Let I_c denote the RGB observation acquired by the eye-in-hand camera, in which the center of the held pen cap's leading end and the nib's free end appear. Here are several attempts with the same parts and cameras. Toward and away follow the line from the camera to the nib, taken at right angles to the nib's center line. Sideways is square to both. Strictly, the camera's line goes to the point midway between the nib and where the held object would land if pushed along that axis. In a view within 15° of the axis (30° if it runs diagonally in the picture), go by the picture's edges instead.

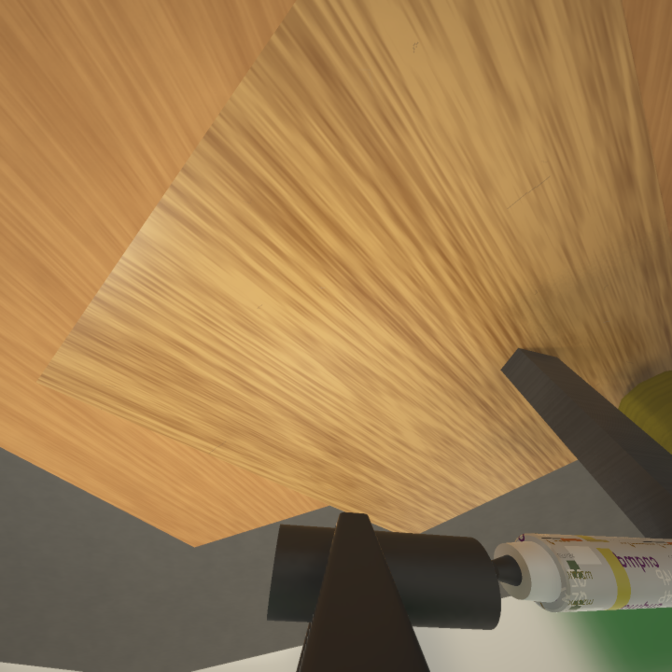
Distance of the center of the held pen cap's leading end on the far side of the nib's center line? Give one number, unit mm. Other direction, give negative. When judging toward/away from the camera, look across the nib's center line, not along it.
-7.3
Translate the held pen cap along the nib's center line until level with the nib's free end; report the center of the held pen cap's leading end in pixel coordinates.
(513, 579)

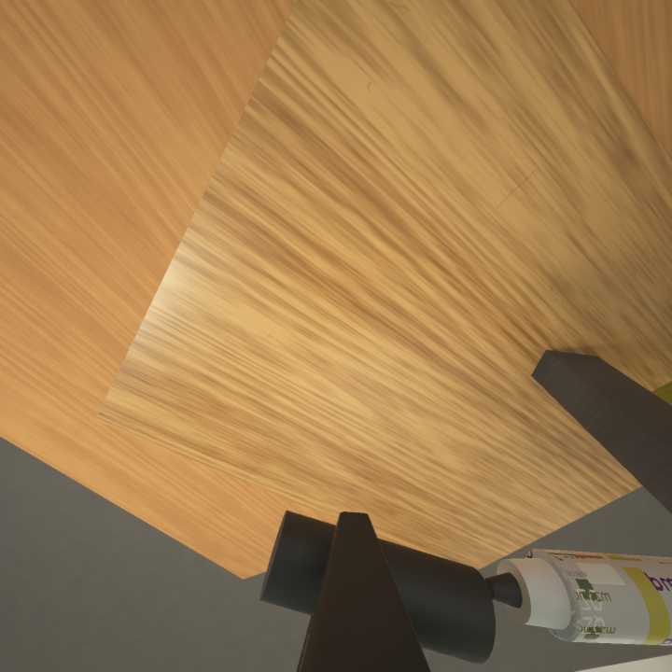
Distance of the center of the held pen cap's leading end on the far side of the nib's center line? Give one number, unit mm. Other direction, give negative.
0.0
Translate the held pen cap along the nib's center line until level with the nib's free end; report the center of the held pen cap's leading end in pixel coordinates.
(494, 612)

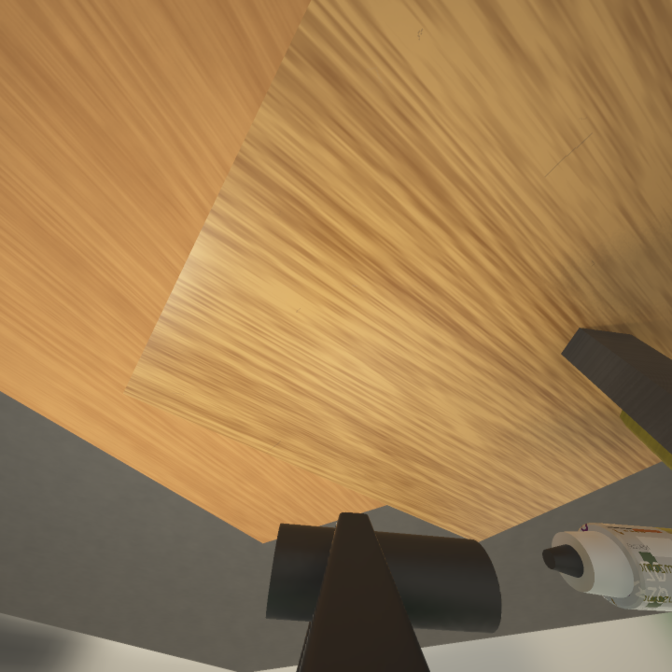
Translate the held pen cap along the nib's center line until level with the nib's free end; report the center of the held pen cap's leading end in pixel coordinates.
(554, 586)

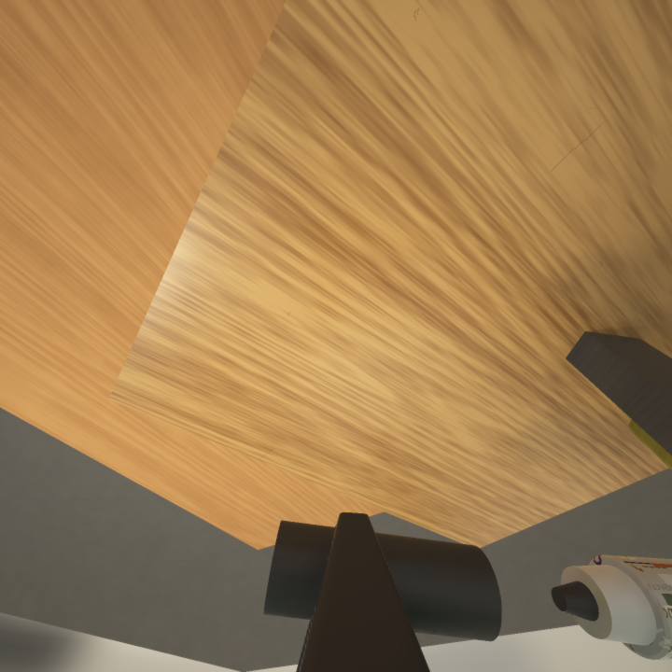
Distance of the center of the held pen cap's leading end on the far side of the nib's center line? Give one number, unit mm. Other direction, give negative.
6.2
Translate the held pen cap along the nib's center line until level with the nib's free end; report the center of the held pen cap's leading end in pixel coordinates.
(540, 592)

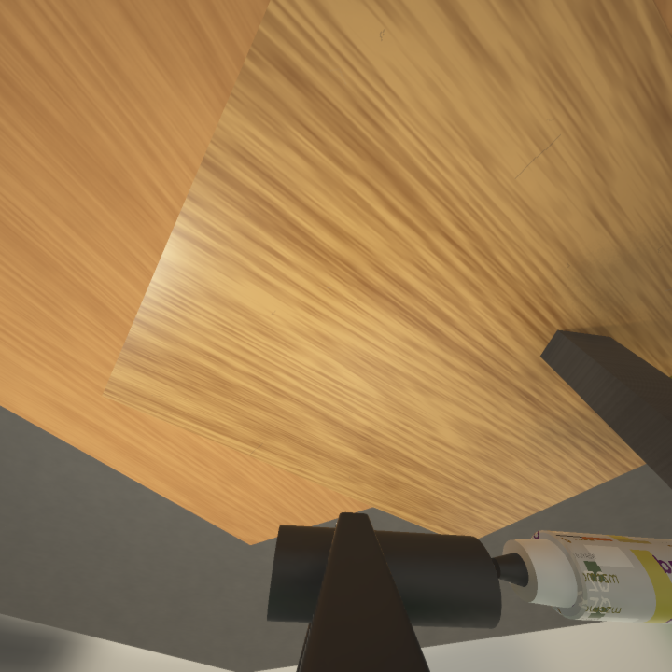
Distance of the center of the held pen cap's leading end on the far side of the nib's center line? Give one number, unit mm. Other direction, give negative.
-0.8
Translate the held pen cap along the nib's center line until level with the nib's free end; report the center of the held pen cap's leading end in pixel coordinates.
(499, 579)

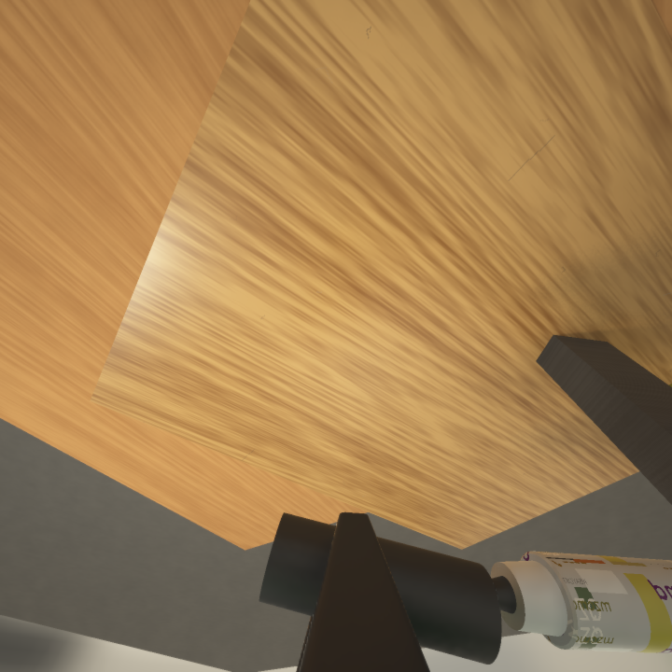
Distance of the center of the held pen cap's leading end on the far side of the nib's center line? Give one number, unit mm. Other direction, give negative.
-0.8
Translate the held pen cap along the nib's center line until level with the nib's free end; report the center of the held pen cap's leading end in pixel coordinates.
(487, 609)

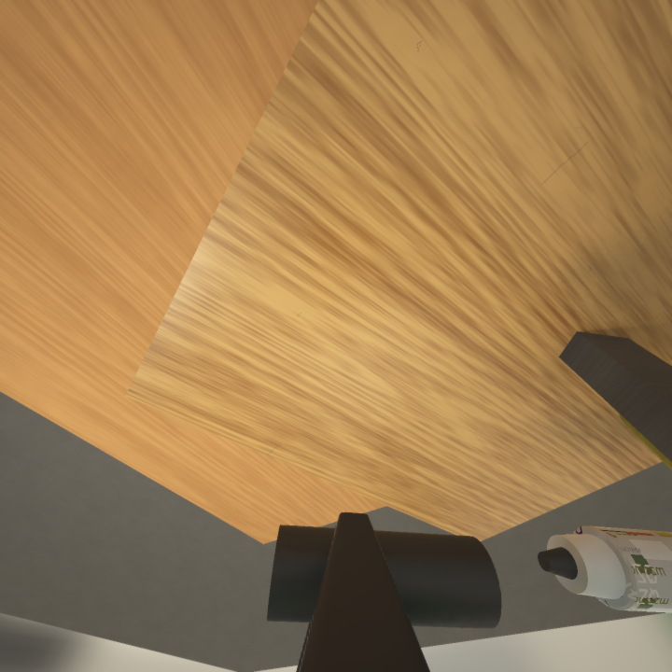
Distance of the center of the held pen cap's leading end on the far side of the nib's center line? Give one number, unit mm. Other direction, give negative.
-2.0
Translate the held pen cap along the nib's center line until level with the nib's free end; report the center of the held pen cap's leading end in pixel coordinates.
(555, 583)
